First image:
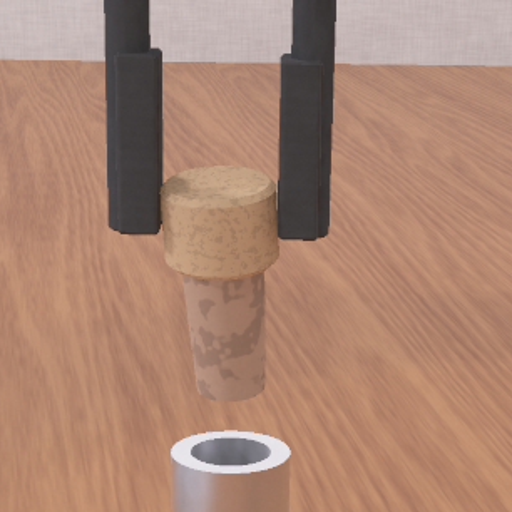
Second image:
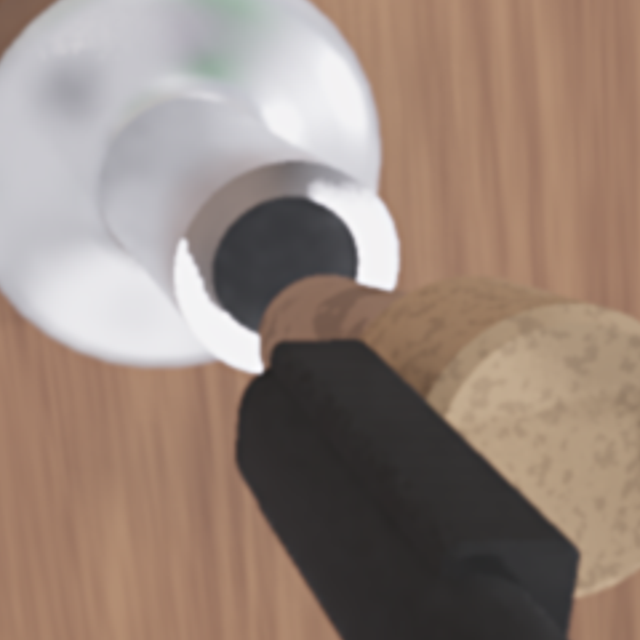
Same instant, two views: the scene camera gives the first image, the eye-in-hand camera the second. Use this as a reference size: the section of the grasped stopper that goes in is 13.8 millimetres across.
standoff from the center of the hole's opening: 10.9 mm
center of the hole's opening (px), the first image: (230,451)
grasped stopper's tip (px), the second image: (323,342)
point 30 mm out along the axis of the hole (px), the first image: (230,287)
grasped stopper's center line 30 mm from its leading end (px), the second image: (504,428)
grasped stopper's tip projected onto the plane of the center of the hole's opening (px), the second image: (283,305)
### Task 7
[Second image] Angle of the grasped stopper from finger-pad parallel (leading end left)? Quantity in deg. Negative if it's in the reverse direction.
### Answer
+4
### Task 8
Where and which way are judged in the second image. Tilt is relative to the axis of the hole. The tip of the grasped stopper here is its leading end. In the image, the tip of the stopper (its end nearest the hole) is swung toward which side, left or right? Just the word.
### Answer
left
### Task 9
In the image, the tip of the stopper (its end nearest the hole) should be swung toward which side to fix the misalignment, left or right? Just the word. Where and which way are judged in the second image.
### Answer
right
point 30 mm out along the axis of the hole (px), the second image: (415,378)
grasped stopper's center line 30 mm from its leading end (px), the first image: (220,225)
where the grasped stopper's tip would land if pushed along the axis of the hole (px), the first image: (231,444)
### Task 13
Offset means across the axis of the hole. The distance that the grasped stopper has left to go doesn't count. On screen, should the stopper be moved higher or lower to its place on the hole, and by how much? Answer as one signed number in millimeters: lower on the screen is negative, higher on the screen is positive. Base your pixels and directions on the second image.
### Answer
+3.7 mm
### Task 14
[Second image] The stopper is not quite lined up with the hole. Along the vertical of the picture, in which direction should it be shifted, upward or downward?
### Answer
Upward
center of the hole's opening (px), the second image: (286,268)
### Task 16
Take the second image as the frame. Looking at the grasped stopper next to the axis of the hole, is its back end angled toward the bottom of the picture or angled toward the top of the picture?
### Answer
up
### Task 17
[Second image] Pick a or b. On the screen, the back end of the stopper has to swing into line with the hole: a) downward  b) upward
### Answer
a
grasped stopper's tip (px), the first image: (231,386)
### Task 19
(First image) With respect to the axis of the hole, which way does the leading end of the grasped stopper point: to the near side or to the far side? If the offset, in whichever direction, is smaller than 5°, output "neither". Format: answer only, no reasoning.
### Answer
far side
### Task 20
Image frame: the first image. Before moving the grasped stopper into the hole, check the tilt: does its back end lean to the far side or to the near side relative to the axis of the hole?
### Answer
near side
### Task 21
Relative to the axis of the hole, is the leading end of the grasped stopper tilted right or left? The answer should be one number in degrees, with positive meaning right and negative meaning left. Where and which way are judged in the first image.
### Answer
+3
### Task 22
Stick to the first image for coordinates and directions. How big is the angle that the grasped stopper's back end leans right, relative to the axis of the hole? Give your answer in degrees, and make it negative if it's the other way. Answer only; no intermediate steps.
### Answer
-3
